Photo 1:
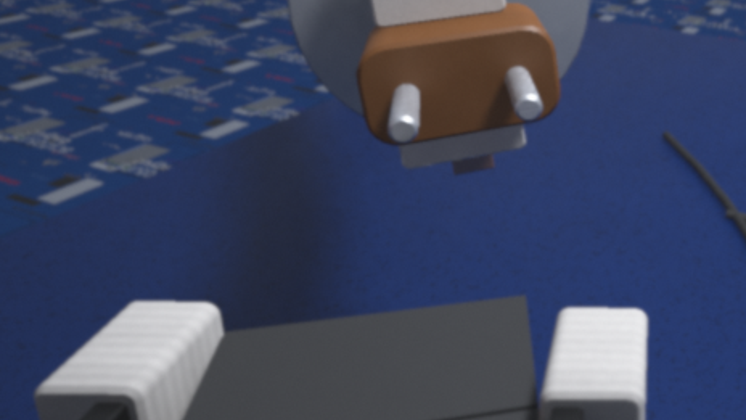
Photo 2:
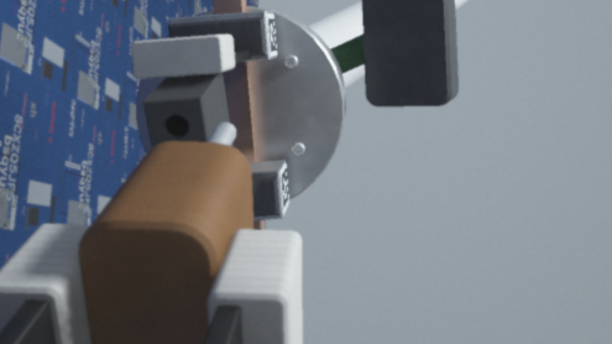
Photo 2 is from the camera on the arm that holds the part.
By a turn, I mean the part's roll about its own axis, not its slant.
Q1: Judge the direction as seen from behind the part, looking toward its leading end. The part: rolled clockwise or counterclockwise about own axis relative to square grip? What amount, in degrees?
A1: 0°
